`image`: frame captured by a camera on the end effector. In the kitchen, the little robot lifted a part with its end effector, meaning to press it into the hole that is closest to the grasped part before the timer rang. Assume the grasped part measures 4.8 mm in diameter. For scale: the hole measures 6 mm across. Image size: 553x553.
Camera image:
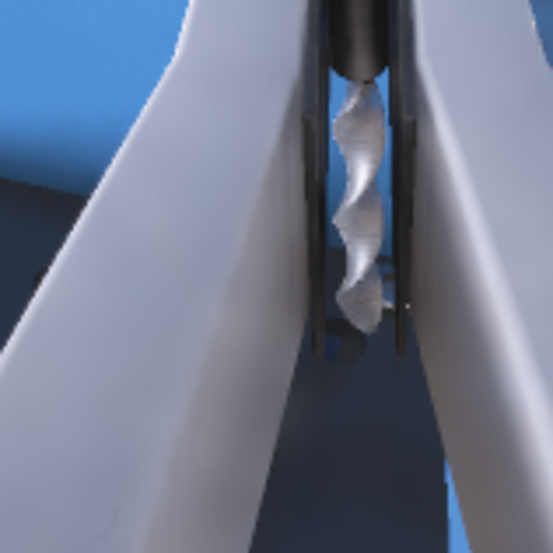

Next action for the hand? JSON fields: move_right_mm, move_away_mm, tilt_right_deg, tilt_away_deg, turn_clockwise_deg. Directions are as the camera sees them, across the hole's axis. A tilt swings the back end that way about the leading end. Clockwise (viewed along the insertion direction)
{"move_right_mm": -0.9, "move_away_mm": -0.3, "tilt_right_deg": 15, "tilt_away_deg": 6, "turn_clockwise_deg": 0}
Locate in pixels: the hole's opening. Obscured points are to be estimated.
(339, 340)
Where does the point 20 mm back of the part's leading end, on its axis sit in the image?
(359, 187)
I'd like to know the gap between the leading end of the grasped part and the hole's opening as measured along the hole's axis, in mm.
4 mm
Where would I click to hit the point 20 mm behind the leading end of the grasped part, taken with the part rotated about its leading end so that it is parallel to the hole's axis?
(419, 191)
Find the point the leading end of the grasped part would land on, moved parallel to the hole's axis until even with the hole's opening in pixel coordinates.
(347, 341)
